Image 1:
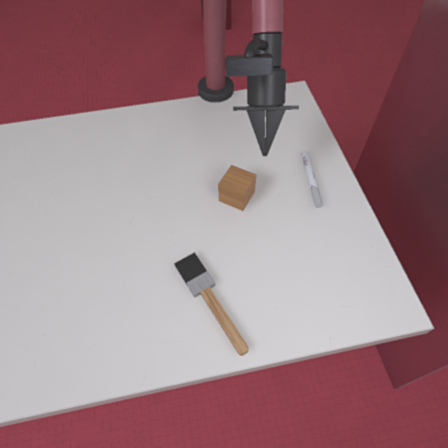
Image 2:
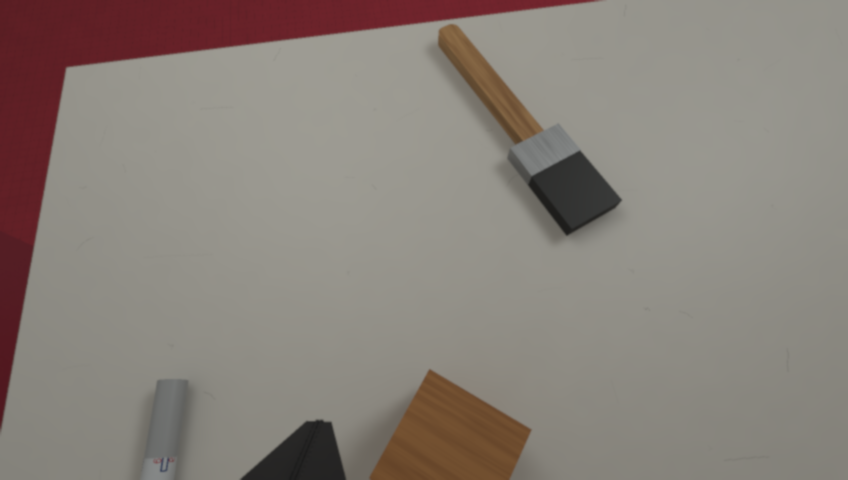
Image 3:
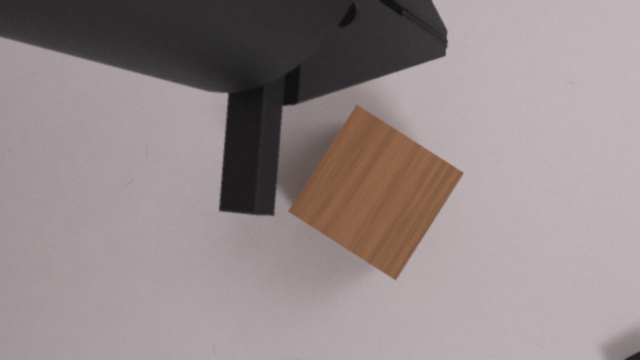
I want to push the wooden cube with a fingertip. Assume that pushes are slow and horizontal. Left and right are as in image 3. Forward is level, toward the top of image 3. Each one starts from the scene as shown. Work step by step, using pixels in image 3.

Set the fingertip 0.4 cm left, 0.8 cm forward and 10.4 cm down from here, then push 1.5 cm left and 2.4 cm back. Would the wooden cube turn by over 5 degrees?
Center of mass: (370, 192)
Path: (380, 83) to (349, 132)
Looking along the push, its line passes 2.4 cm right of the center of mass.
Pushing on the right turns it counterclockwise.
Answer: Yes

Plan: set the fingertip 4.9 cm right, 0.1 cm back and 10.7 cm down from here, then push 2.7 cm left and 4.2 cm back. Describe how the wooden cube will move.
Center of mass: (370, 192)
Path: (488, 102) to (433, 188)
Looking along the push, its line passes 2.6 cm left of the center of mass.
Pushing on the left turns it clockwise.
Answer: It slides, and turns clockwise by about 25° (seen from above).

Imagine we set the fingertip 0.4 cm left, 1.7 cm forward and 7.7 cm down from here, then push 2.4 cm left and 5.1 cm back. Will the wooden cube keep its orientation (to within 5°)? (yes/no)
Center of mass: (370, 192)
Path: (386, 51) to (333, 166)
Looking along the push, its line passes 2.1 cm right of the center of mass.
Pushing on the right turns it counterclockwise.
Answer: no
